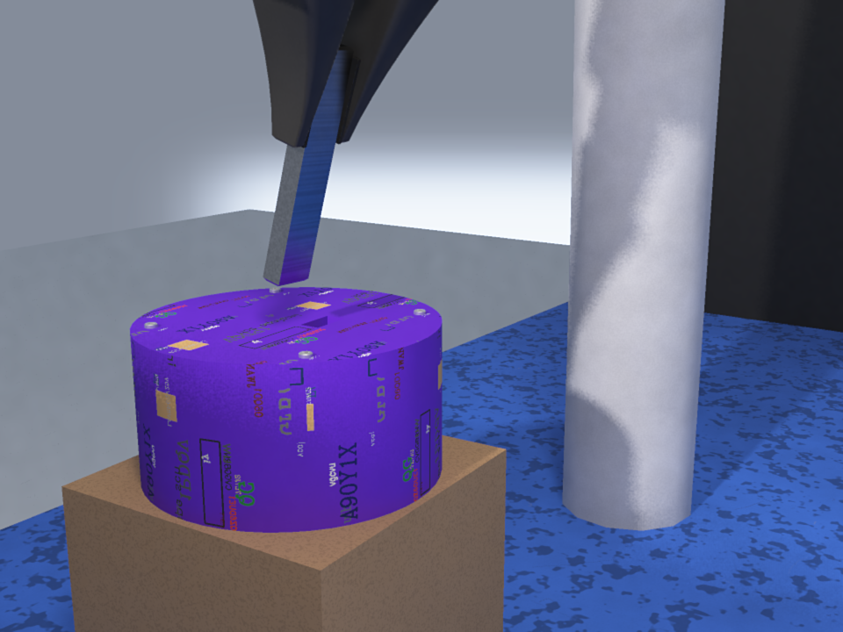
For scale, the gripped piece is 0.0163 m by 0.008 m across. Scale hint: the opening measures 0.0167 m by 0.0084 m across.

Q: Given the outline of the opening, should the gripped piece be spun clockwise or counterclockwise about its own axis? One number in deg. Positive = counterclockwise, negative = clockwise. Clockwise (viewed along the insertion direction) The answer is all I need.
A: 2
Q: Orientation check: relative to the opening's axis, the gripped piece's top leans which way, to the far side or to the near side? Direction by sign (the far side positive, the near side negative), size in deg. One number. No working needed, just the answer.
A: -9
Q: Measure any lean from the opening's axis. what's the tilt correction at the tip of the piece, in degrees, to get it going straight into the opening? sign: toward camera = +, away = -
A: +9°
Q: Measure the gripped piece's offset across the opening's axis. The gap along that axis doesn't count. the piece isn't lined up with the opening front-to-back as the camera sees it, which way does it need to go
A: back, away from the camera
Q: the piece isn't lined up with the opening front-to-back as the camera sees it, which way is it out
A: forward, toward the camera
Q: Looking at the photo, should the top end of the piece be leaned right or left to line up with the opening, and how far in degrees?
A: Left, 12°
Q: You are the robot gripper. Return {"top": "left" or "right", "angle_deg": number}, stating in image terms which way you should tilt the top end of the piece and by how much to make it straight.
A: {"top": "left", "angle_deg": 12}
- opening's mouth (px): (322, 321)
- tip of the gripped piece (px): (285, 280)
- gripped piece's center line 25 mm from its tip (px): (297, 216)
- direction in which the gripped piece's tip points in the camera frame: [-0.22, 0.91, 0.35]
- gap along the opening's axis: 20 mm
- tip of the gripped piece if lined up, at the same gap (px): (321, 272)
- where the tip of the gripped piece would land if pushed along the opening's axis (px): (287, 332)
